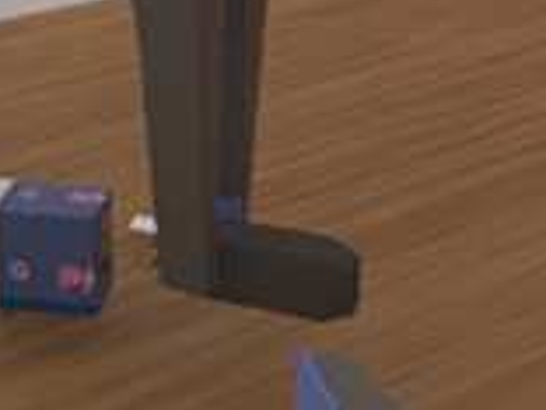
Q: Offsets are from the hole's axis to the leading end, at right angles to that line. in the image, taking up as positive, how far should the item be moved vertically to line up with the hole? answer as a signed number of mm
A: -2.7 mm
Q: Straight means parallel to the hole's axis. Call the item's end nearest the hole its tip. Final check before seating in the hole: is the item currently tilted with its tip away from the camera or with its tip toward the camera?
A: It is tilted with its tip 12° away from the camera.
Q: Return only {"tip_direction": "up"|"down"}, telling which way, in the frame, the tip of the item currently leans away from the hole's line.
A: {"tip_direction": "up"}
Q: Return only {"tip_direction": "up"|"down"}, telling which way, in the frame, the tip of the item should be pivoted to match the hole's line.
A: {"tip_direction": "down"}
